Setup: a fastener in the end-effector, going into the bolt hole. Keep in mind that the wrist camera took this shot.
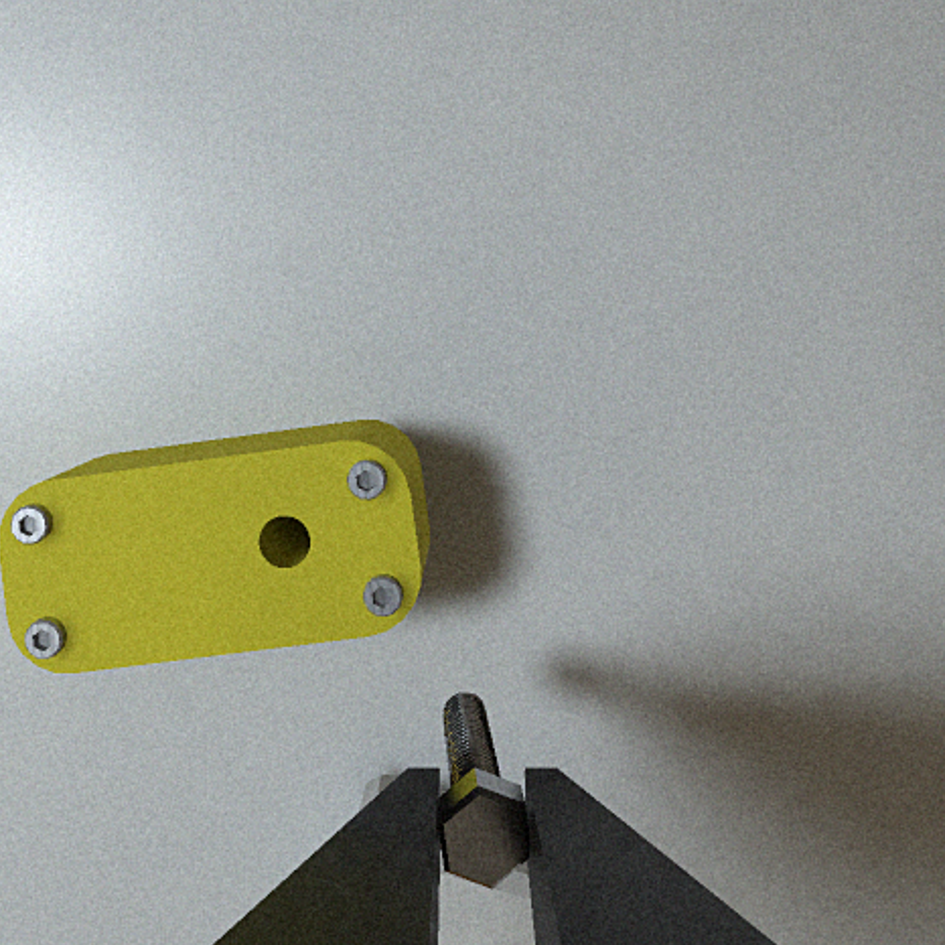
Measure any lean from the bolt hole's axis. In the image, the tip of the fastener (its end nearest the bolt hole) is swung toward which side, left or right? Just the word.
left
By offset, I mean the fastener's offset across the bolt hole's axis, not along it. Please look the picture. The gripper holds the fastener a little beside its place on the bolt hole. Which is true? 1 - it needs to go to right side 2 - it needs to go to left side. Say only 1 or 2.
2
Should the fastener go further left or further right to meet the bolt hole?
left
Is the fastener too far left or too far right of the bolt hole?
right
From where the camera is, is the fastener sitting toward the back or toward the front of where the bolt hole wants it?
back
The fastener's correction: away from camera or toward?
Toward the camera.
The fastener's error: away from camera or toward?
Away from the camera.
